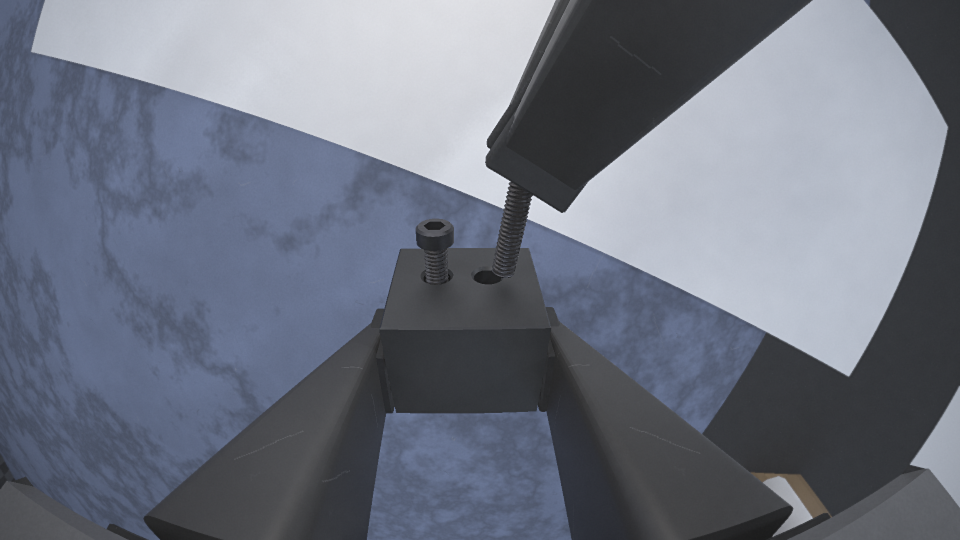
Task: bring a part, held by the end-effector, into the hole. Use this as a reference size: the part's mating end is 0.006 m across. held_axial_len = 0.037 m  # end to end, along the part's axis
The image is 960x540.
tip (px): (502, 272)
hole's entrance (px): (487, 275)
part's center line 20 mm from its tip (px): (518, 198)
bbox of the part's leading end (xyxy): [491, 265, 513, 278]
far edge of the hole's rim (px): (488, 267)
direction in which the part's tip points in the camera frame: [-0.16, 0.84, 0.52]
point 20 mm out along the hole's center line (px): (489, 203)
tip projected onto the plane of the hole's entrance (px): (502, 281)

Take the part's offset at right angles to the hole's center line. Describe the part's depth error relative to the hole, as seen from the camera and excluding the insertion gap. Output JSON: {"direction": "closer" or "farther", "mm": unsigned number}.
{"direction": "closer", "mm": 3}

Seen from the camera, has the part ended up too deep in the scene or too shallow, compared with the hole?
Too shallow

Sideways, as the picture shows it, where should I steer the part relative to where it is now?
Further left

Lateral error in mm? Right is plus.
4 mm

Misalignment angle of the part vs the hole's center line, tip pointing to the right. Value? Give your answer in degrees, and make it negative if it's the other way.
-8

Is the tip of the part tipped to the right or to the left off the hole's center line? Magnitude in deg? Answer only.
left, 8 degrees

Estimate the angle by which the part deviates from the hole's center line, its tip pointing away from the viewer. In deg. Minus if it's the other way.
-1

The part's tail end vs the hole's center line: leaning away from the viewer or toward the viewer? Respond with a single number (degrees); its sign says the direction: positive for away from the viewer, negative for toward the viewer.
1
